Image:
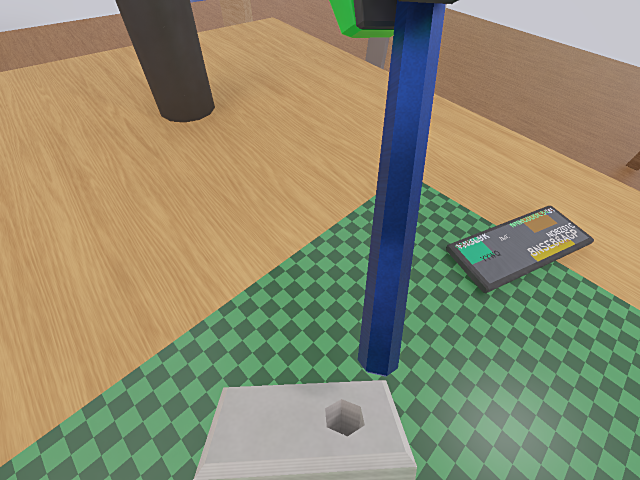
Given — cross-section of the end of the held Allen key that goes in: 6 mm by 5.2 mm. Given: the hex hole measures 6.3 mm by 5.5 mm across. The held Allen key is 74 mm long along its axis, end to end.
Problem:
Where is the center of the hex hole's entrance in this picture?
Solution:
(344, 416)
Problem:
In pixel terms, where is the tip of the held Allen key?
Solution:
(377, 366)
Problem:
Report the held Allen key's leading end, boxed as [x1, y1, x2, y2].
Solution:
[358, 356, 396, 377]
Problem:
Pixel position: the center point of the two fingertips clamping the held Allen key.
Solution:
(406, 15)
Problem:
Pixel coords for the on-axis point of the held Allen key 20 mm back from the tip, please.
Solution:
(393, 233)
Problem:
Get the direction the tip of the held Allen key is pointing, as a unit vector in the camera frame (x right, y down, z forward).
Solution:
[-0.09, 0.99, 0.14]
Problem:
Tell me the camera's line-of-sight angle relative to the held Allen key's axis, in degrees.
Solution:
61°
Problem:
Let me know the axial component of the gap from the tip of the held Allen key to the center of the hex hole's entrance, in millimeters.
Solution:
6.7 mm
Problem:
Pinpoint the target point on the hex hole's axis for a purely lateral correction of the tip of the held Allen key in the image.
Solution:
(345, 380)
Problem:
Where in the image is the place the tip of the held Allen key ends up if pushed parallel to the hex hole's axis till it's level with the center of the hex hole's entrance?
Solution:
(374, 401)
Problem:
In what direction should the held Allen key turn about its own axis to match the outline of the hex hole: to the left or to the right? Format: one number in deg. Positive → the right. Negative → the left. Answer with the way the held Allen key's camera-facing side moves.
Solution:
-12
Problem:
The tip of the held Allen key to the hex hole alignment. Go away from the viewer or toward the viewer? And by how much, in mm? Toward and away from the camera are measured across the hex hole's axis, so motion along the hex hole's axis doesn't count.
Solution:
toward, 3.5 mm
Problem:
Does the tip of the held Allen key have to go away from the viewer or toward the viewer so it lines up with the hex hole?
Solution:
toward
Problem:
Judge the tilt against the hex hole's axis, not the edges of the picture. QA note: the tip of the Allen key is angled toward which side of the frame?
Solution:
Left
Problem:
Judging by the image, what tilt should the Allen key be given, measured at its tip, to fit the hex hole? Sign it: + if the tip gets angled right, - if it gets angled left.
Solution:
3°
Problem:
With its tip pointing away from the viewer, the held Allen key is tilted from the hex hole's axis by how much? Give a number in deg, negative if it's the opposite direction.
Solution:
-11
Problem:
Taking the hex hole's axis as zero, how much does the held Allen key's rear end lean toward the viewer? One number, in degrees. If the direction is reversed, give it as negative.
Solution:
-11
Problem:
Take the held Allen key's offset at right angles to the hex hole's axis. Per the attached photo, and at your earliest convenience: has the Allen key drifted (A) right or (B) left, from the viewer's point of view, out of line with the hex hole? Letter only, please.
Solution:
A
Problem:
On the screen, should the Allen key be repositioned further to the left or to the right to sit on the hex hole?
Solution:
It should be repositioned further to the left.
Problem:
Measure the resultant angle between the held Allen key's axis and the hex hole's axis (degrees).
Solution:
11°
